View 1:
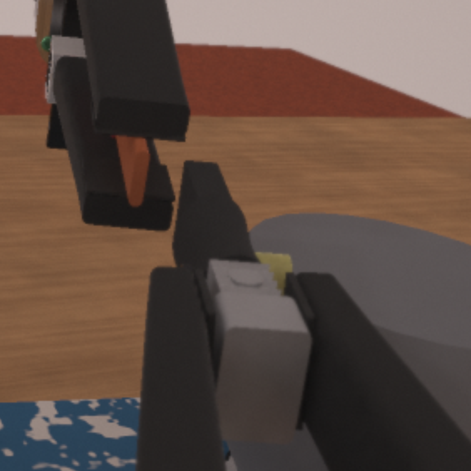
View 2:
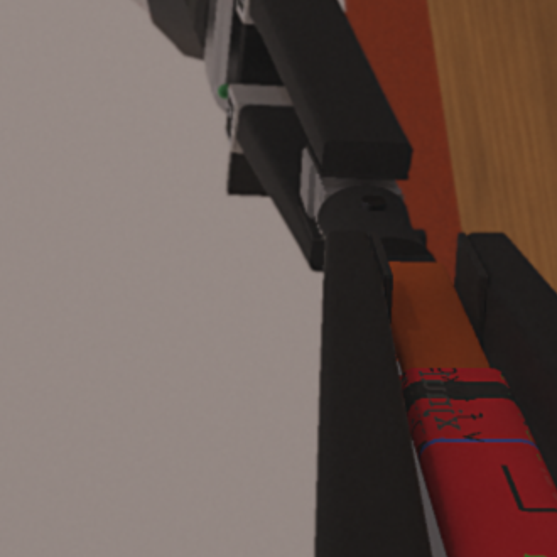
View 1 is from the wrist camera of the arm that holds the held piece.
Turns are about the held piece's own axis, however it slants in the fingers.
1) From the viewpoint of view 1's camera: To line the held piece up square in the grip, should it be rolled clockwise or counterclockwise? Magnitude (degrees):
3° counterclockwise
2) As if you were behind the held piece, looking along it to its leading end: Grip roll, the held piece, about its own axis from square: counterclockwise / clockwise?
Clockwise
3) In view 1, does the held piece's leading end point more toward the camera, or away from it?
Away
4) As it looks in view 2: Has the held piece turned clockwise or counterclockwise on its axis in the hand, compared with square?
Counterclockwise
